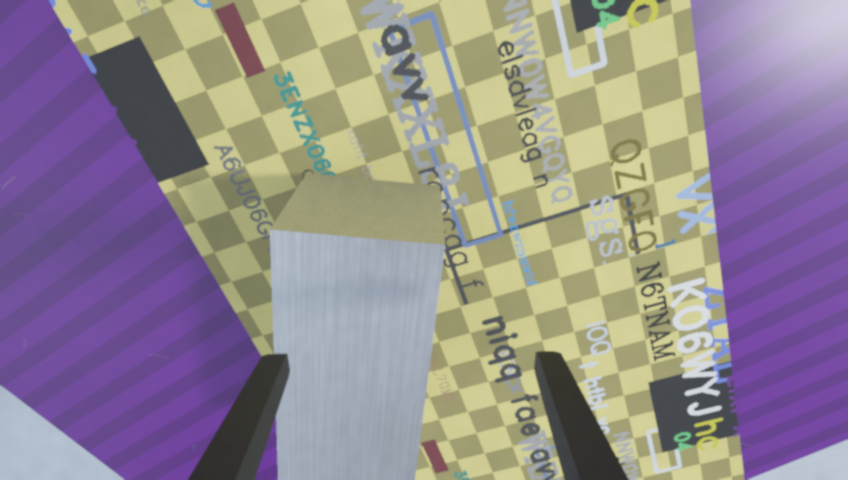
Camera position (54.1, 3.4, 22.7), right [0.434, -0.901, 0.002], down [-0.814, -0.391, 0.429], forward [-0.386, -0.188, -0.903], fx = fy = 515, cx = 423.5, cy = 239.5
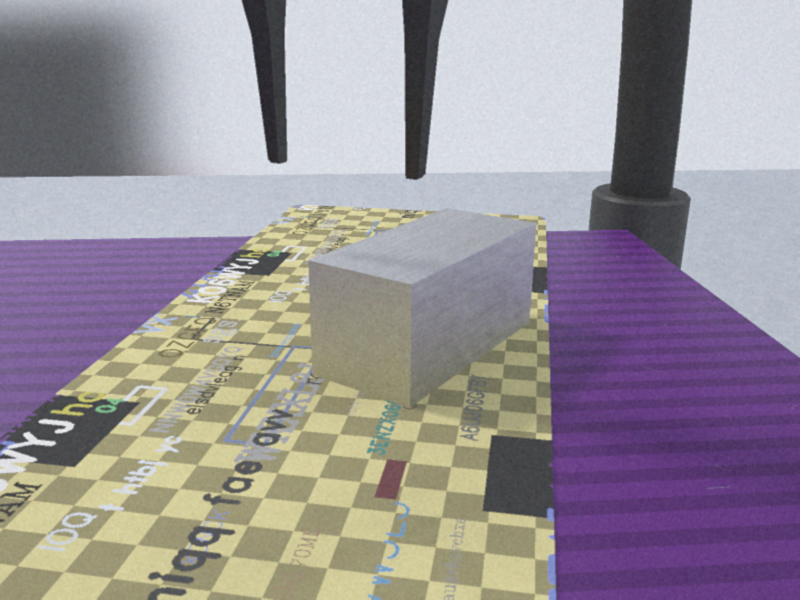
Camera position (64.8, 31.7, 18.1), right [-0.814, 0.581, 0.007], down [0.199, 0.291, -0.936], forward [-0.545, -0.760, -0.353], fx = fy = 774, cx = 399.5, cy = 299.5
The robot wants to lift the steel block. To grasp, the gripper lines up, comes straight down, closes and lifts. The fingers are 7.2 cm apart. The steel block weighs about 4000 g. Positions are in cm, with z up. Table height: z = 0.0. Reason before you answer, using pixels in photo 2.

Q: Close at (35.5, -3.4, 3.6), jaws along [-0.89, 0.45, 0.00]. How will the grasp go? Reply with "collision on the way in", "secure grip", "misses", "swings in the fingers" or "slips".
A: Open fingertips: (397, 262) and (511, 257)
Their height above the table: 3.6 cm
Way in: clear.
The fingers overlap it by 2.8 cm from their tips.
They meet a corner or a slope.
That's too steep for friction to hold.
Answer: slips
